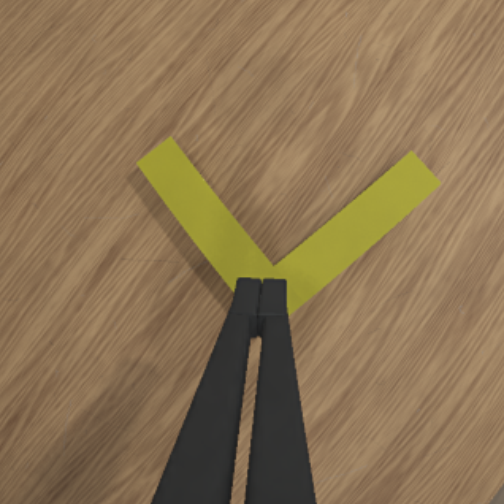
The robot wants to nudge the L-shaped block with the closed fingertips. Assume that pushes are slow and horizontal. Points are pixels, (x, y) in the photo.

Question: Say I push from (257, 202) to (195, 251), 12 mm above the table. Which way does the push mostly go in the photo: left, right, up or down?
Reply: left

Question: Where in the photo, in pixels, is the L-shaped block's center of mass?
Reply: (281, 231)

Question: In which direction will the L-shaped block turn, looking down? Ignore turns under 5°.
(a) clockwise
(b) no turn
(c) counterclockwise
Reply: c
